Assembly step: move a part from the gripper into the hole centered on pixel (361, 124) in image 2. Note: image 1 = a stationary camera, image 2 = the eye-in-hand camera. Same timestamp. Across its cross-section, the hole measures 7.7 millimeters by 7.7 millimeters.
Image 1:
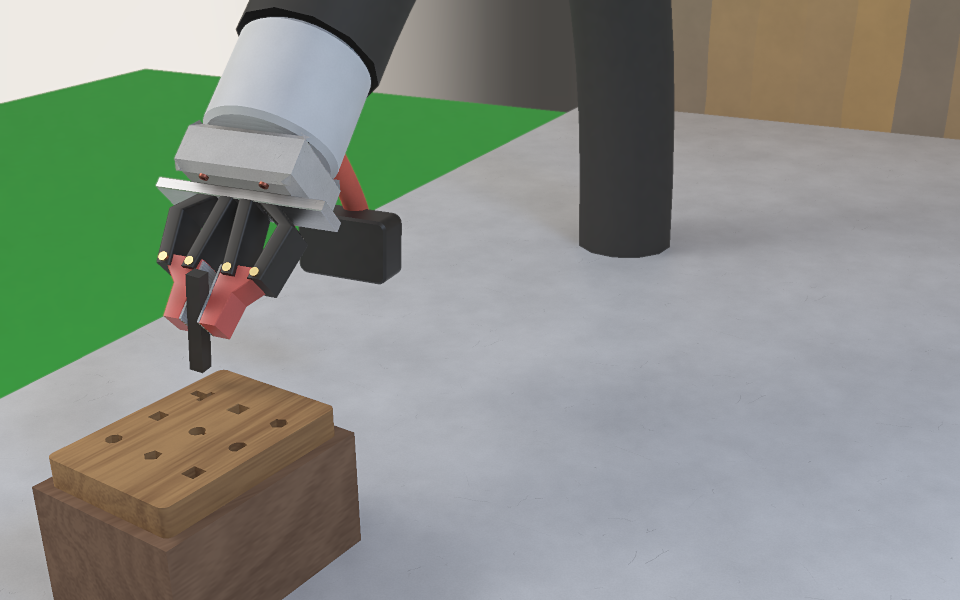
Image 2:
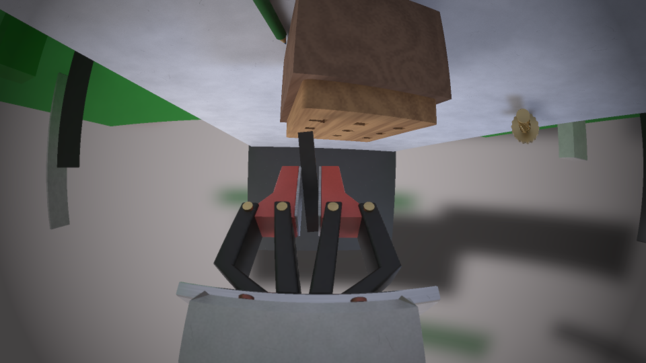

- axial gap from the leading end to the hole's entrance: 8.6 mm
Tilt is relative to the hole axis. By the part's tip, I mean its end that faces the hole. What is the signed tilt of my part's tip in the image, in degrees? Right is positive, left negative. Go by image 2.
-6°
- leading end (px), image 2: (305, 132)
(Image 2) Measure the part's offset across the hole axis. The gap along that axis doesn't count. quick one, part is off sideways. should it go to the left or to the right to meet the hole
to the right
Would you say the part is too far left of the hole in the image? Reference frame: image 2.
Yes
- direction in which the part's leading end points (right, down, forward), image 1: [-0.08, 0.89, 0.46]
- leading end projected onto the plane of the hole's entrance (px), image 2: (306, 116)
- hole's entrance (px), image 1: (238, 408)
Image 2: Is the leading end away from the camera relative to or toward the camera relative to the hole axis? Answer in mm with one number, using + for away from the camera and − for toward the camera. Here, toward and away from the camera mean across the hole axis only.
-17.3
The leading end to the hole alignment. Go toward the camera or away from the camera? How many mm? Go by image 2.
17.3 mm away
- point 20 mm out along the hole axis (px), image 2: (360, 158)
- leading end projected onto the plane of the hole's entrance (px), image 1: (202, 383)
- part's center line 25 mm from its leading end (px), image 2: (310, 180)
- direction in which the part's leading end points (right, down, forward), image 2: [-0.09, -0.99, -0.09]
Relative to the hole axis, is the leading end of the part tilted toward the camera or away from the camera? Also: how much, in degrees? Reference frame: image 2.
3° toward
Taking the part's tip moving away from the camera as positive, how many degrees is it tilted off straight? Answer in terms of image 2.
-3°
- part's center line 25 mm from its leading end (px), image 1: (198, 322)
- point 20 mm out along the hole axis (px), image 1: (234, 370)
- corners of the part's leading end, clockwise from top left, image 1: (189, 369), (198, 362), (211, 366), (202, 373)
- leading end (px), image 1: (200, 368)
